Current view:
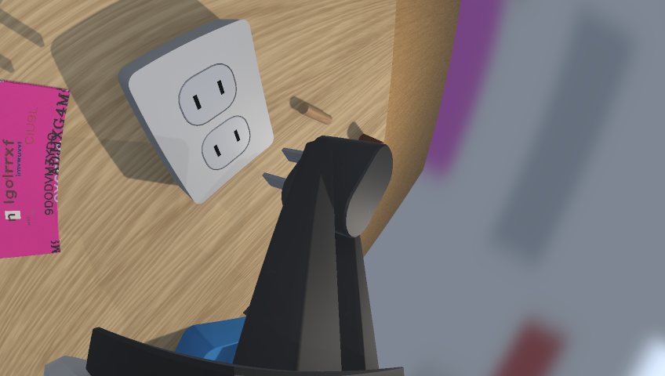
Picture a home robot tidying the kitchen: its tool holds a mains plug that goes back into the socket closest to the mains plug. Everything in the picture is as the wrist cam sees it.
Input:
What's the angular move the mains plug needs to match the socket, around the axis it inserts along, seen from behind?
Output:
10 degrees clockwise
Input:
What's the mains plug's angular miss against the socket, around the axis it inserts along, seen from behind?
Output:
10 degrees counterclockwise
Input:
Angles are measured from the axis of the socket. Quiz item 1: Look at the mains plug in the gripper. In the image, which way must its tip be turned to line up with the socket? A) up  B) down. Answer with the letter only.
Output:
A
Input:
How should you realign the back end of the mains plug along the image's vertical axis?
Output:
Tilt it down
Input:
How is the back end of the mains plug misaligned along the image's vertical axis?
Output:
Tilted up
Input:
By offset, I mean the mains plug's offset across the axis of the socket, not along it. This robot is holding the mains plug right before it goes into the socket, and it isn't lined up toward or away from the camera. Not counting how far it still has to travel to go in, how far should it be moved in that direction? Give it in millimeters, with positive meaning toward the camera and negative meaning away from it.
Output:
-5.5 mm
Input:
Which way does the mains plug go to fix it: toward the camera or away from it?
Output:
Away from the camera, 5.5 mm.
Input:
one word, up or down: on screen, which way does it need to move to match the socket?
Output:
down
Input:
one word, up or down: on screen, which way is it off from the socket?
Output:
up
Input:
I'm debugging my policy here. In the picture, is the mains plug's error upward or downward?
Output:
Upward
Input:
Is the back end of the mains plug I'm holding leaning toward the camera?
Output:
Yes.
